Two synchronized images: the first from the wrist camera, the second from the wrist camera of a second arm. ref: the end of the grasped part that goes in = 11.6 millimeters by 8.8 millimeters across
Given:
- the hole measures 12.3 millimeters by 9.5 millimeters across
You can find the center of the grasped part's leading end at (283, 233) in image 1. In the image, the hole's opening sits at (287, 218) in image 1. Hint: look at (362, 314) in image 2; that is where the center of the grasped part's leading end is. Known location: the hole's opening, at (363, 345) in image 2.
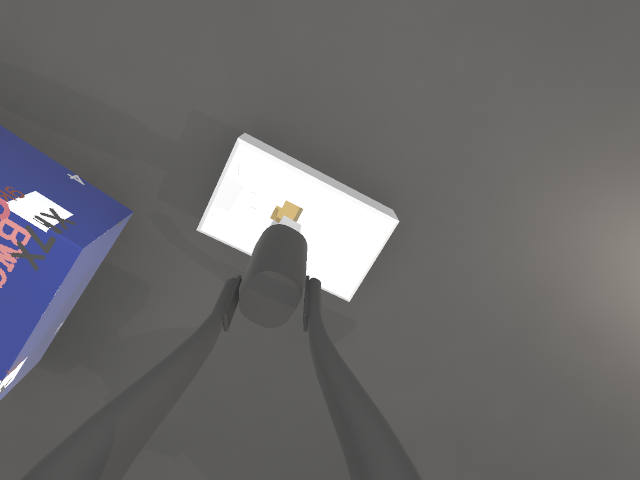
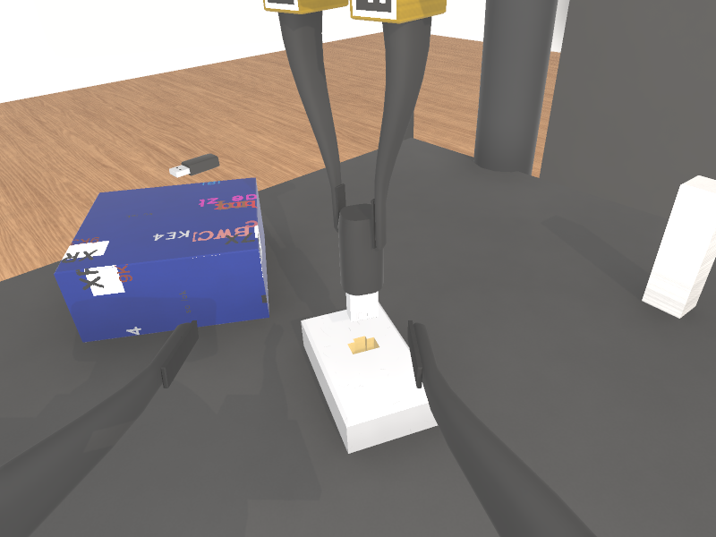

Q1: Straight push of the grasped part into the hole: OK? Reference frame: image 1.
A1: Not yet. Roll the grasped part 4 degrees anticlockwise, as seen from its rear end. Then guide it straight in.
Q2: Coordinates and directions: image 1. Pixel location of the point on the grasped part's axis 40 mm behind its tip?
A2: (272, 286)
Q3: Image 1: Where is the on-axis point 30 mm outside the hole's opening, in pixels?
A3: (280, 248)
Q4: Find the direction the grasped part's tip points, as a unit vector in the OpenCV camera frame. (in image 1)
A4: [-0.01, -0.34, 0.94]
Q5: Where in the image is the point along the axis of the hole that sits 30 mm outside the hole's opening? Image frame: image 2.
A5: (361, 288)
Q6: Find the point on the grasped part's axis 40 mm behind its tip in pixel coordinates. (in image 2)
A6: (360, 229)
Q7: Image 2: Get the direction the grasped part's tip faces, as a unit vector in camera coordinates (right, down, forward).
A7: [0.02, 0.83, 0.55]
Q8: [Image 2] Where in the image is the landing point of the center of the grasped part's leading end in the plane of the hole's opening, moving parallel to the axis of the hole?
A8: (363, 345)
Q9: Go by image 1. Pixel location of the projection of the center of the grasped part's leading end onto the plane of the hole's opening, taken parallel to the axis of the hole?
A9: (287, 218)
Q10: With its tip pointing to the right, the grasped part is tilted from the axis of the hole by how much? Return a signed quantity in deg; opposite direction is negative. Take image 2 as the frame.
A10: -1
